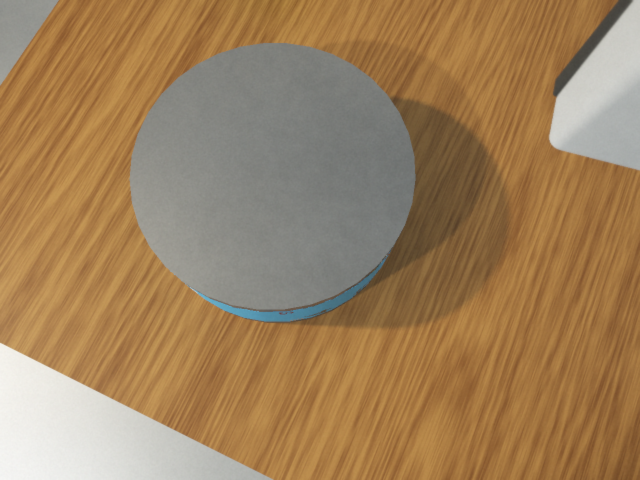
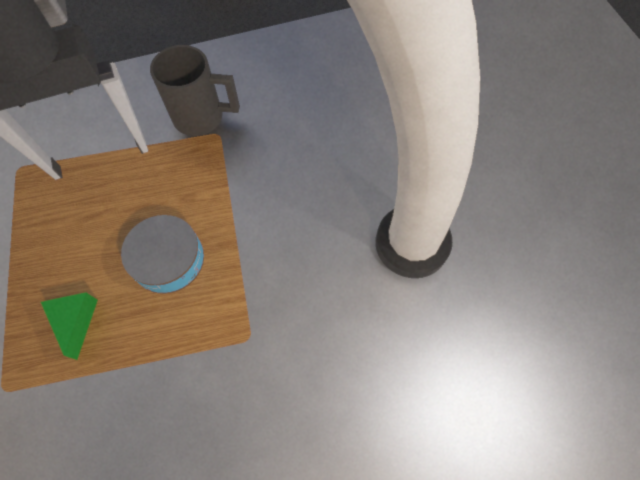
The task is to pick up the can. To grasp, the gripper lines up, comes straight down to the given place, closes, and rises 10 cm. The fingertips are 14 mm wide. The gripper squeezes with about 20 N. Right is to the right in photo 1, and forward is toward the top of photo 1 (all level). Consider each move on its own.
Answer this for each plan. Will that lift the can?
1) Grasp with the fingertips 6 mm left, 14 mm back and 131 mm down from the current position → No
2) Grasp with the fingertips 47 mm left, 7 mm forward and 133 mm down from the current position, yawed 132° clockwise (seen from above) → No
